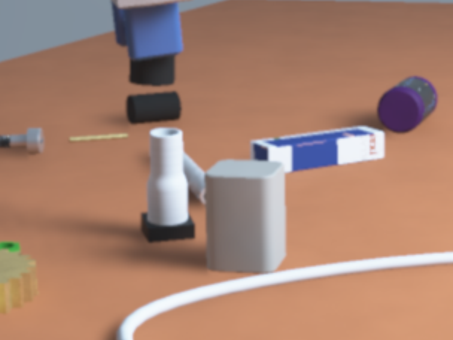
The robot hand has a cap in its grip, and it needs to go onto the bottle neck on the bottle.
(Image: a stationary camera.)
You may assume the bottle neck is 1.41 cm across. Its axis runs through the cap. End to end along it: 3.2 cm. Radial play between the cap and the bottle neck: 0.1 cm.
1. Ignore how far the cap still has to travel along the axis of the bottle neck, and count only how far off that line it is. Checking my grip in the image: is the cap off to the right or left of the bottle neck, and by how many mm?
Left, 5.5 mm

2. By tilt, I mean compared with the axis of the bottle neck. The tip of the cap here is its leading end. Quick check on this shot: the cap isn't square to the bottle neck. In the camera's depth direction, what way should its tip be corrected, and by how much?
Away from the camera, 5°
